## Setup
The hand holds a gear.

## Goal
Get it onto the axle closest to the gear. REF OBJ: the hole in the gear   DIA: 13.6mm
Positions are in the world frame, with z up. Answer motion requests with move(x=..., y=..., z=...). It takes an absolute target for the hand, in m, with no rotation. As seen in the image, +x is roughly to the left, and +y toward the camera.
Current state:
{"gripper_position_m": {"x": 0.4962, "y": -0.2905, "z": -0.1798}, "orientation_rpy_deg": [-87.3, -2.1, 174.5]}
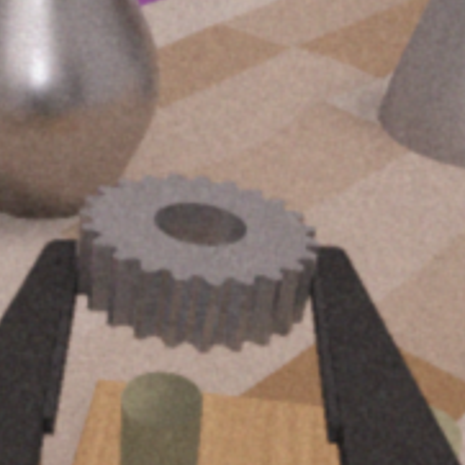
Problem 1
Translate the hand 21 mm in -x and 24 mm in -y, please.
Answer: move(x=0.4752, y=-0.3145, z=-0.1798)

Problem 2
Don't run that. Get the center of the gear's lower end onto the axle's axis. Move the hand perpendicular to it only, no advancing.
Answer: move(x=0.4997, y=-0.2902, z=-0.1798)

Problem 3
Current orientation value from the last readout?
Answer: [-87.3, -2.1, 174.5]
